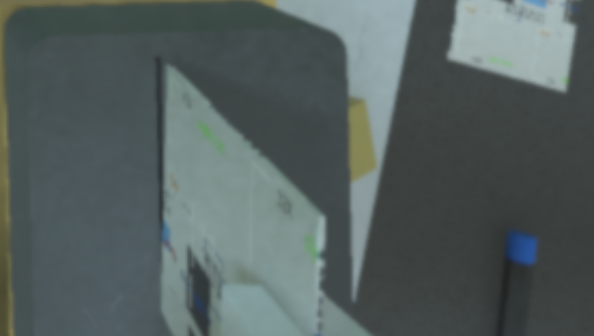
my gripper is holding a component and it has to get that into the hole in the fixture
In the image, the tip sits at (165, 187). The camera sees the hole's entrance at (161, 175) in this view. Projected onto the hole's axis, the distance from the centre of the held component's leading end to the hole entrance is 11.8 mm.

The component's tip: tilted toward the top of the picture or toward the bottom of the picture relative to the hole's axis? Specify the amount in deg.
Up, 1°
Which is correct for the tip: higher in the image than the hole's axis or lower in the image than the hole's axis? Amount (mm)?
Higher, 1 mm
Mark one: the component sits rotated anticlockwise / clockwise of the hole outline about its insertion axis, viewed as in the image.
clockwise
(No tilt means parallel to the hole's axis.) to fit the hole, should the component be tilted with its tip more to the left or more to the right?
left
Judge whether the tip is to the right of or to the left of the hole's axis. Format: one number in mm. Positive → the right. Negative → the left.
-2
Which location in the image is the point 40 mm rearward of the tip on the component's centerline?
(218, 267)
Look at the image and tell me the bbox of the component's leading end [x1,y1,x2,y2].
[161, 70, 170, 302]
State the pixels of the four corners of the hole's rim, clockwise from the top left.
(155, 62), (160, 61), (166, 287), (161, 288)
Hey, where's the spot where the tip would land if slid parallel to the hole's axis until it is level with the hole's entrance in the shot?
(151, 170)
